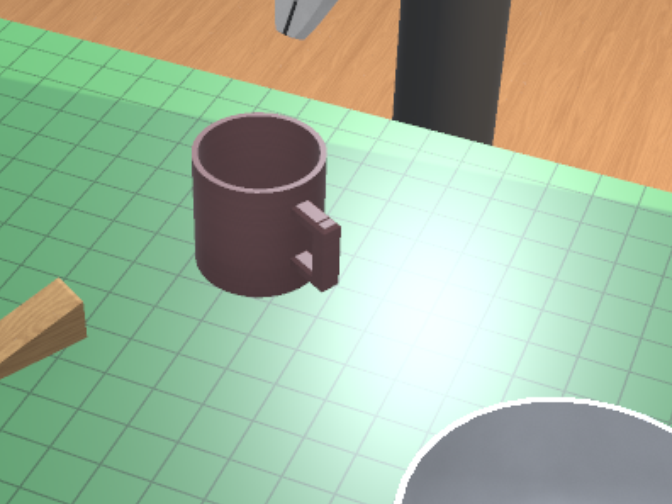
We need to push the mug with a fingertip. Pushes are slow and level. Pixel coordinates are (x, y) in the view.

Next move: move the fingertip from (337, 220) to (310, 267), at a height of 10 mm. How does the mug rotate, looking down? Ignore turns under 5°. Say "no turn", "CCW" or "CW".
CW
